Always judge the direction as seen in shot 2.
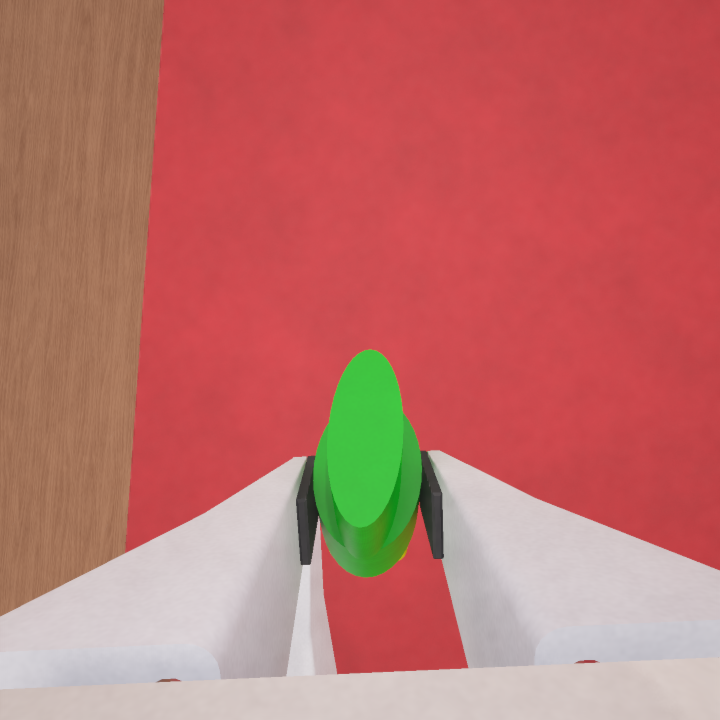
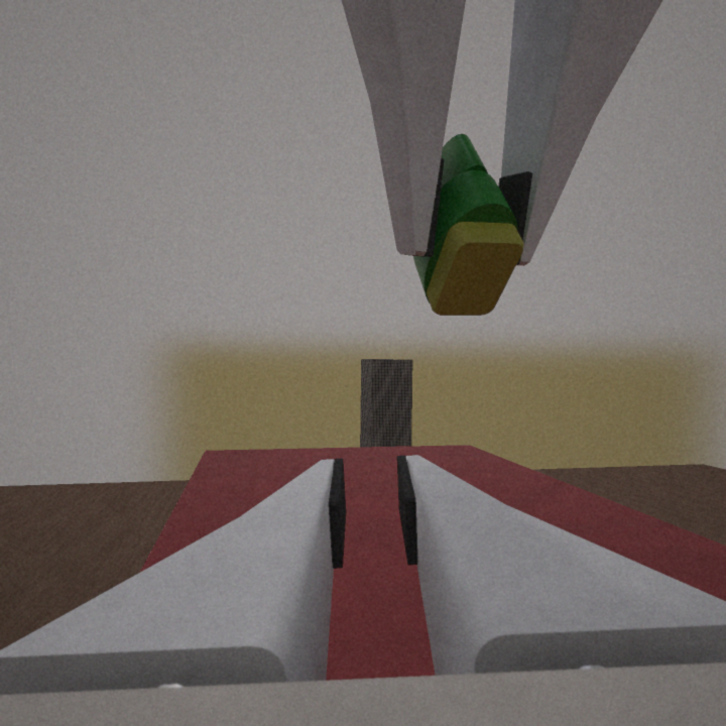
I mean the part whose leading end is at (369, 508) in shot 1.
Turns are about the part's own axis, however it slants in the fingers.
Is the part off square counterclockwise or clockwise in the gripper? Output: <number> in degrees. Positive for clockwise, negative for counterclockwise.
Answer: -5
